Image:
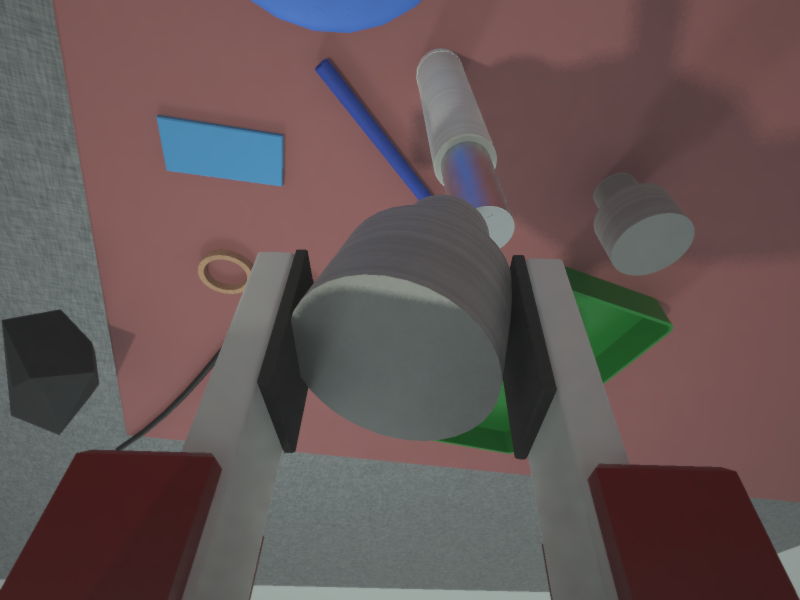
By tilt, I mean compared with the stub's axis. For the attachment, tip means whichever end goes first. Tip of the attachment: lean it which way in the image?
Left
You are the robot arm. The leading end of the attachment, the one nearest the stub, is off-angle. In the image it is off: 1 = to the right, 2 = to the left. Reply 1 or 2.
1
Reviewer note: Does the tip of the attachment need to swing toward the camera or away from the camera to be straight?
The tip needs to swing 14° toward the camera.
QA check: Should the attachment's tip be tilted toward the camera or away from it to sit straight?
The tip should be tilted 14° toward the camera.
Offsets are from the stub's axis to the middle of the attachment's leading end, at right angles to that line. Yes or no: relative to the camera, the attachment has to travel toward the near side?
No
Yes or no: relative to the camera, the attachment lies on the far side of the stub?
No
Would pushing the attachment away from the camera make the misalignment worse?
No
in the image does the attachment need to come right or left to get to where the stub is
right
